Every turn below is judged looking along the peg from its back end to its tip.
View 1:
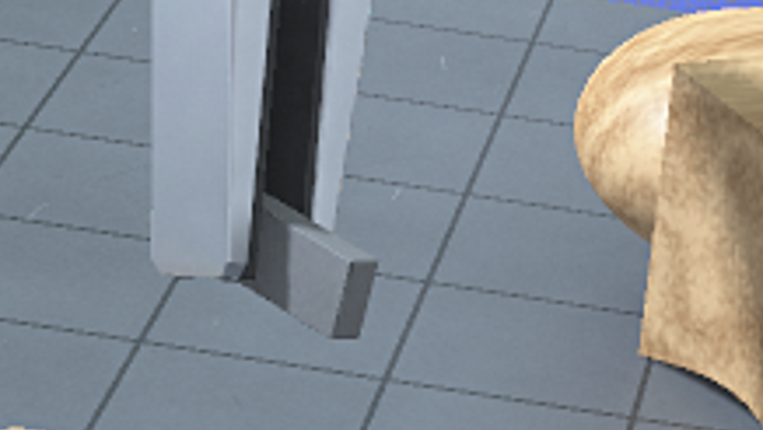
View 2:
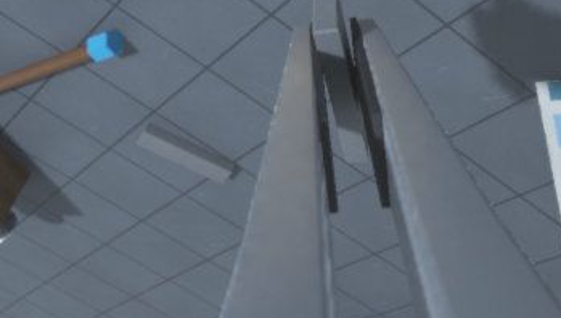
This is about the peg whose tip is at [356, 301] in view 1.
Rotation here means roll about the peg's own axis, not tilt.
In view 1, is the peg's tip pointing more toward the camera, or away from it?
toward
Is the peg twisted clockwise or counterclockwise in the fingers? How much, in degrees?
clockwise, 5 degrees
